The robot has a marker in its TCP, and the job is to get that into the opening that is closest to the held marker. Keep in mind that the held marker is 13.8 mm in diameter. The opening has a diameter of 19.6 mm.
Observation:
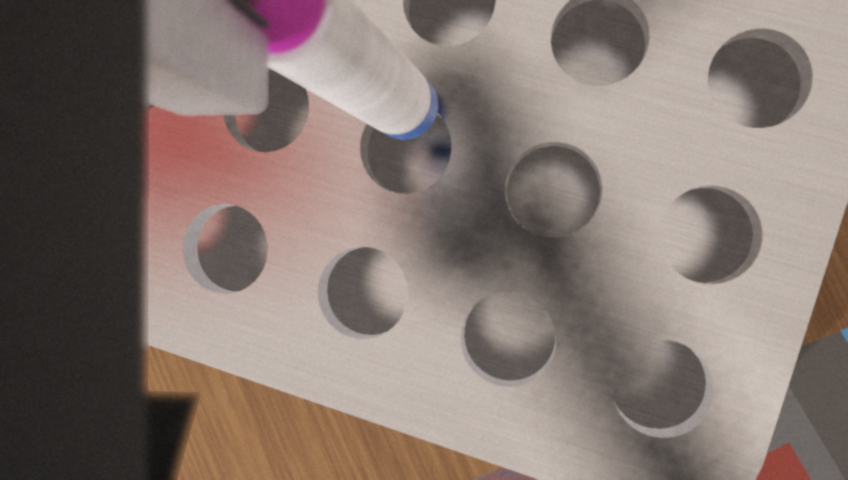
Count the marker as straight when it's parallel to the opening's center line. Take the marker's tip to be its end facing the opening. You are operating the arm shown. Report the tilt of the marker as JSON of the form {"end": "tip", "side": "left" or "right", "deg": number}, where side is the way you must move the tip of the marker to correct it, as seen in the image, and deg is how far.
{"end": "tip", "side": "left", "deg": 2}

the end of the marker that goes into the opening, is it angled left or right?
right

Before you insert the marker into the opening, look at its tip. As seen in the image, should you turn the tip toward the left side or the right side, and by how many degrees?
The left side, 2 degrees

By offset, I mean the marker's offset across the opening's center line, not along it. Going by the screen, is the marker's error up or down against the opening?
The error is up on the screen.
